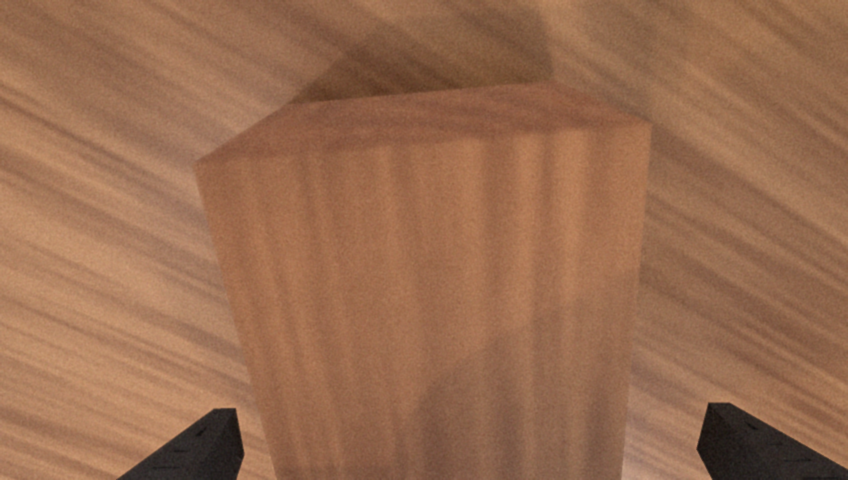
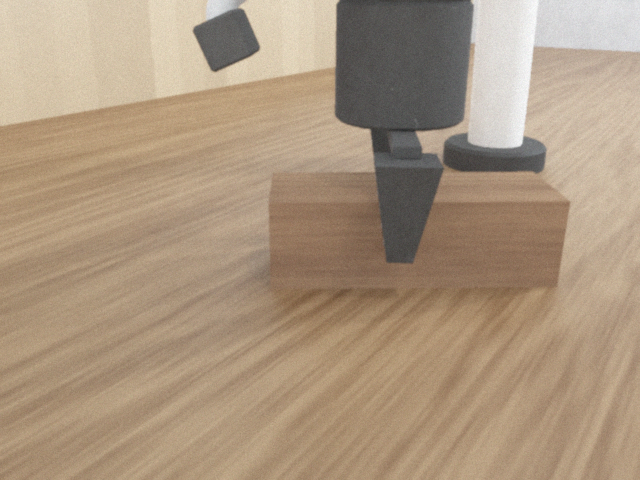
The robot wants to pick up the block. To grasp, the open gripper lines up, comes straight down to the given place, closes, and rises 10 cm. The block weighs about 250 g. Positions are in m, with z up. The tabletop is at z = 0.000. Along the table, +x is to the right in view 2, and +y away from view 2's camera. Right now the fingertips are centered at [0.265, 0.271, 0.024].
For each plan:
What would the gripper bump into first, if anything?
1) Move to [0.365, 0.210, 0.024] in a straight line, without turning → The block
